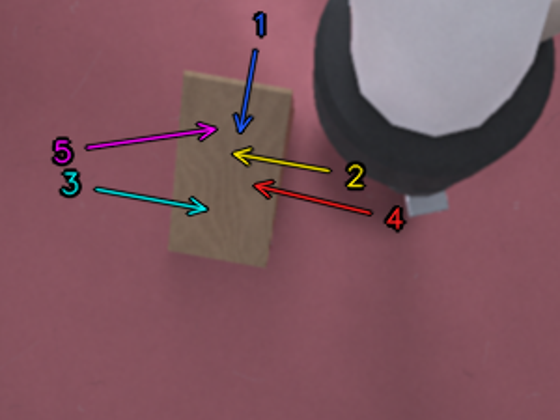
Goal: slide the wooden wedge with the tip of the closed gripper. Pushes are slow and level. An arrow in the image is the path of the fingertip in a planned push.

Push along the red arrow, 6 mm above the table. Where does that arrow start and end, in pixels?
From (370, 213) to (256, 185)

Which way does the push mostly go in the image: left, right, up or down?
left

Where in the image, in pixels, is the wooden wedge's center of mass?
(233, 152)

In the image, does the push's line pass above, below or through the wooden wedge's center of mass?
Below it

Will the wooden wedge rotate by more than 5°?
Yes.
